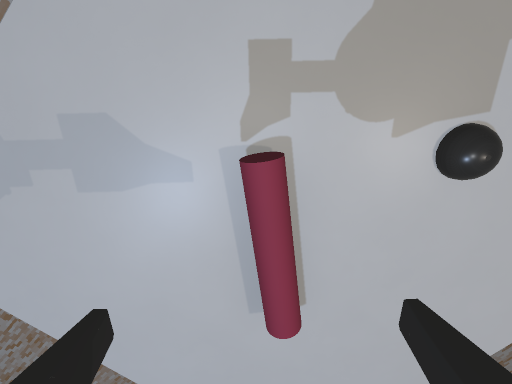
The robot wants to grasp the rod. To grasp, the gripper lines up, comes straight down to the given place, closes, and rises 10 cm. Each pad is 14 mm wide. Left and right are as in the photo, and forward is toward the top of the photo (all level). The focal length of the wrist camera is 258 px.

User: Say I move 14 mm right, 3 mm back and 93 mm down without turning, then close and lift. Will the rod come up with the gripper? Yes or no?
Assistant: No

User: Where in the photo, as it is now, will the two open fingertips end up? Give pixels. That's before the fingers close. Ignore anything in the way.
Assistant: (198, 218) and (348, 213)

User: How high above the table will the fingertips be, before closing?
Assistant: 44 mm

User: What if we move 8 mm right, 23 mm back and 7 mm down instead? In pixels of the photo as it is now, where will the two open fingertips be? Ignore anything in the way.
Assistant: (148, 350) and (400, 342)

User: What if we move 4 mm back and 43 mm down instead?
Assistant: (154, 261) and (354, 254)

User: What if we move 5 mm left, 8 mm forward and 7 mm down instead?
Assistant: (101, 290) and (380, 281)
